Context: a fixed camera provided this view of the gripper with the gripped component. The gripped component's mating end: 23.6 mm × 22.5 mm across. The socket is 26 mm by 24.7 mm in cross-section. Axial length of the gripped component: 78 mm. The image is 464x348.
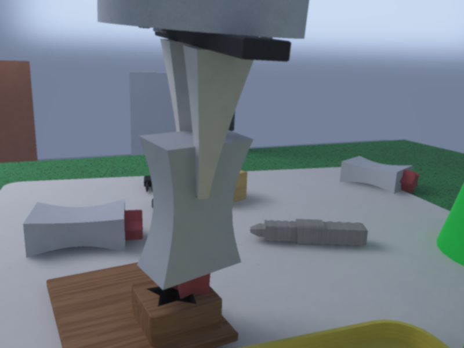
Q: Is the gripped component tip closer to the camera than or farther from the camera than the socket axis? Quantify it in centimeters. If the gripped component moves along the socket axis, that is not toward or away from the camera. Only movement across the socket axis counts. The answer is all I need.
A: Farther, 0.3 cm

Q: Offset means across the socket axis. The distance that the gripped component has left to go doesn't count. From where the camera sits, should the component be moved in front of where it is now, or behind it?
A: in front

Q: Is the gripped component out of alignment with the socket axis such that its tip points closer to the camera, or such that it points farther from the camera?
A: Farther

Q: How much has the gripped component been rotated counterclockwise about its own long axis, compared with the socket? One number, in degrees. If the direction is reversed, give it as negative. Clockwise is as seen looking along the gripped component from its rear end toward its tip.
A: 11

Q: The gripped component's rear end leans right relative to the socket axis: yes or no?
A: Yes

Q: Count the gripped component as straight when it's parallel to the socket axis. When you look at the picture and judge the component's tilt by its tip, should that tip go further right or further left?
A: The tip should go further right.
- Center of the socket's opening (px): (175, 291)
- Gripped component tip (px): (189, 286)
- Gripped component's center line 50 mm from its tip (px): (194, 195)
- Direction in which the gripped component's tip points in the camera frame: [-0.08, 0.94, 0.32]
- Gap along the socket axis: 0.1 cm
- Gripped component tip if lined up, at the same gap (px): (175, 289)
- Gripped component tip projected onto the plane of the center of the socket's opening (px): (189, 287)
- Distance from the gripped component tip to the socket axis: 0.7 cm
